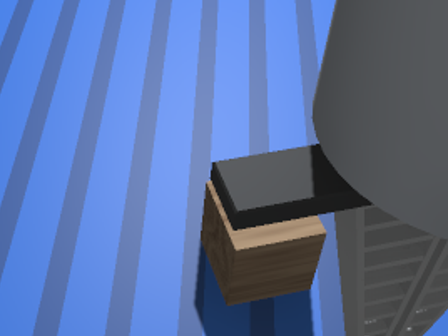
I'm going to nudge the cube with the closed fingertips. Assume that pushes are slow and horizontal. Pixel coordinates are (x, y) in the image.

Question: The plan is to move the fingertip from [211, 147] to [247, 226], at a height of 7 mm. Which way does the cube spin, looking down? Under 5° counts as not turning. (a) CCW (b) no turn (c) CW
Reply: b
